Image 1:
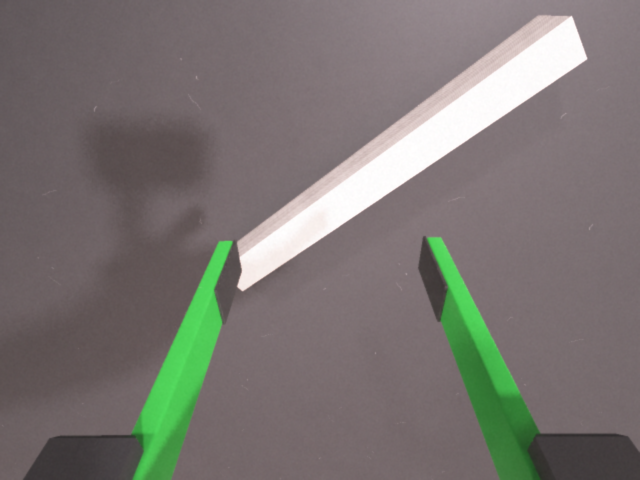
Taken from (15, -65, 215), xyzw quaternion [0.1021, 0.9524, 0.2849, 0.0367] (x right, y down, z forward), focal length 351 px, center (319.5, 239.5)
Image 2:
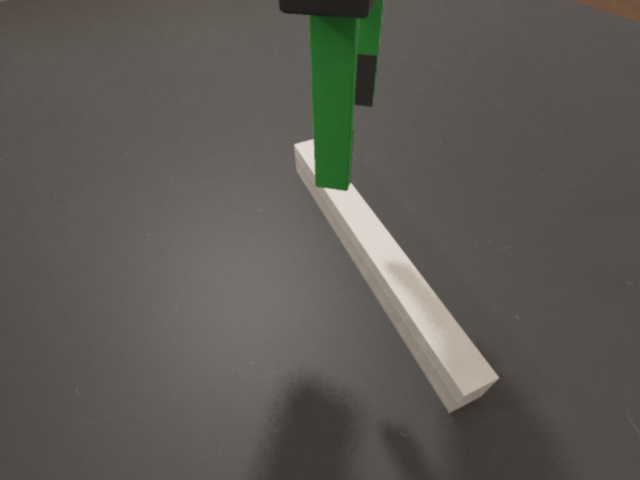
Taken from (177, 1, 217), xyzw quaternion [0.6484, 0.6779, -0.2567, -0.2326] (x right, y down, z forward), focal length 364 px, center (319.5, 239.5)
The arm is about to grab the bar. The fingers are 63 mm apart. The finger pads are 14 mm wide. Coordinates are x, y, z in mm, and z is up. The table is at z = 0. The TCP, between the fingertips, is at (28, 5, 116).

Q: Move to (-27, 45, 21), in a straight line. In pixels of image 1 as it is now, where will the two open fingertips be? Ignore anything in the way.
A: (375, 200) and (479, 198)

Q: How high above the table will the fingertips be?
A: 21 mm

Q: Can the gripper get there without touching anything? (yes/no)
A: no

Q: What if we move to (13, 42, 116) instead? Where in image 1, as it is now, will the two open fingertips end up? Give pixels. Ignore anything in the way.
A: (304, 321) and (463, 319)

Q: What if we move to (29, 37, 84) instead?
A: (274, 269) and (408, 266)
